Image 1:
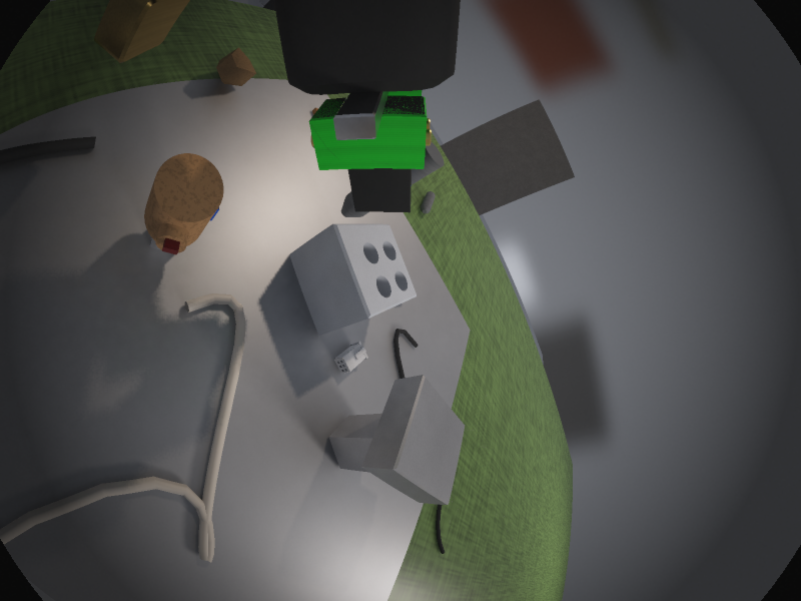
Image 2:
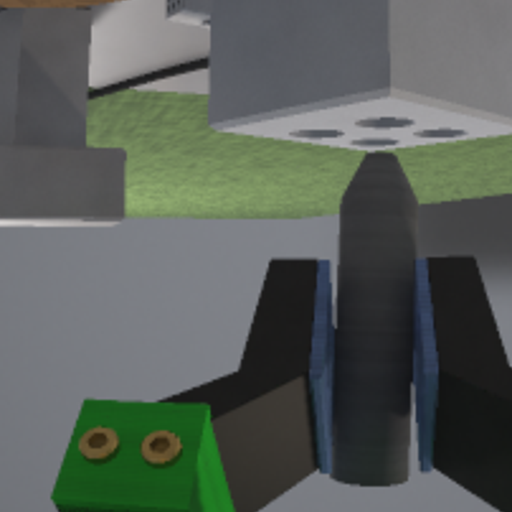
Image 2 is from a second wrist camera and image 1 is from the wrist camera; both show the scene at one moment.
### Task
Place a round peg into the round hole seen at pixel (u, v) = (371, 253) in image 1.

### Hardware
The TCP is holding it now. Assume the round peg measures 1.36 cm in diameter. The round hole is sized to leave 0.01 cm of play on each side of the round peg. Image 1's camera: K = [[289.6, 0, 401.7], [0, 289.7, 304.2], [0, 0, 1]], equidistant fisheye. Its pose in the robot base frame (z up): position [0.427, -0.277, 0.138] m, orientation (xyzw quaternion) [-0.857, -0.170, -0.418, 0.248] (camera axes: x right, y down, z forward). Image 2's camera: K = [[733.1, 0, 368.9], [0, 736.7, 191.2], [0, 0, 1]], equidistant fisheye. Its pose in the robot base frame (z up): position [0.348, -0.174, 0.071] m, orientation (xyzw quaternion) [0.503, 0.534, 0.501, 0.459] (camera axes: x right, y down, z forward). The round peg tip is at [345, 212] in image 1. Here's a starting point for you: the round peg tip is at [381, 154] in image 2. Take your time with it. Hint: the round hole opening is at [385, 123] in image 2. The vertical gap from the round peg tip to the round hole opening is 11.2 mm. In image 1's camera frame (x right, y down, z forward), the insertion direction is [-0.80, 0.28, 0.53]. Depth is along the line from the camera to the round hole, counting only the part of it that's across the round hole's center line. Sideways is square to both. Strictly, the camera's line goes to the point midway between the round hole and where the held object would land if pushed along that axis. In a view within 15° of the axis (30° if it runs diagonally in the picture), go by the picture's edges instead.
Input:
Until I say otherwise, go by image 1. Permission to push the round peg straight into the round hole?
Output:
Not yet. Tilt the round peg's tail end 2° toward the bottom of the picture and 5° further from the camera, pivoting on its tip. Move the round peg 26.5 mm toward the bottom of the picture and 19.0 mm further from the camera. Then guide it straight in.
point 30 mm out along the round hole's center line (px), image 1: [412, 232]
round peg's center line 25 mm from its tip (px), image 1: [379, 187]
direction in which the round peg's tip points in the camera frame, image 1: [-0.75, 0.27, 0.60]
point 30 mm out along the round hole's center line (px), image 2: [387, 259]
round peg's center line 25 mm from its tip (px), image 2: [375, 298]
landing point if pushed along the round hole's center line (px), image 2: [379, 92]
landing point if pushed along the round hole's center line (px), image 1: [330, 222]
